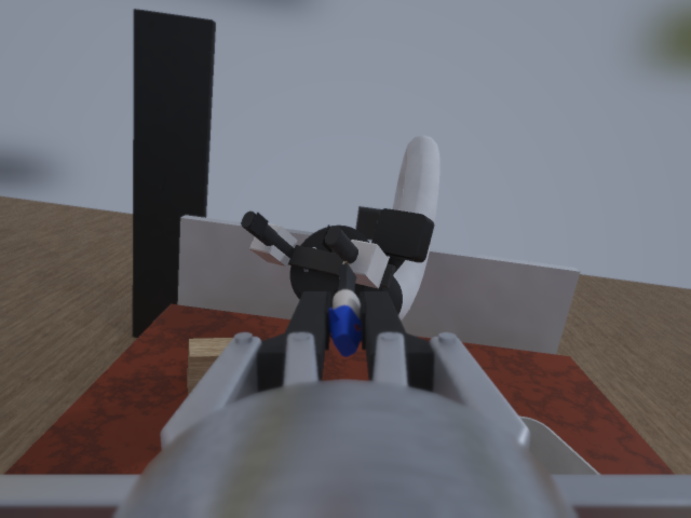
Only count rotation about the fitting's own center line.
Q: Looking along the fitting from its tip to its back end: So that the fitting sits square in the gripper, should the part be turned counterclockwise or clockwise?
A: Counterclockwise

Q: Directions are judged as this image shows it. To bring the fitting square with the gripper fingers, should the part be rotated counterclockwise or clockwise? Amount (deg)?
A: 32° clockwise

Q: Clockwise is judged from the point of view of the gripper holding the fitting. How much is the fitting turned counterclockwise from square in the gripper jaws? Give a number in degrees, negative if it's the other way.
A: 32

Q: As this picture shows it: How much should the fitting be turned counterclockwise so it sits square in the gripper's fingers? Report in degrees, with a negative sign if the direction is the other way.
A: -32
